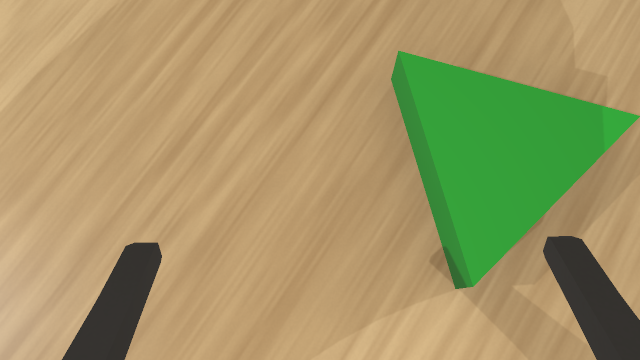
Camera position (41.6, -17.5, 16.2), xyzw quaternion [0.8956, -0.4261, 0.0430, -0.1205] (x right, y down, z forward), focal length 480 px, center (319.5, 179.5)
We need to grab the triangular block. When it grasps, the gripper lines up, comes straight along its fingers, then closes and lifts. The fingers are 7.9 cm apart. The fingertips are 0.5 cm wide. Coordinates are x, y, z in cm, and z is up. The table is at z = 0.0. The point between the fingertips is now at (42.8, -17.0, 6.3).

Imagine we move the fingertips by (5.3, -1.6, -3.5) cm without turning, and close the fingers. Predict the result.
The fingers miss it, and close on air.
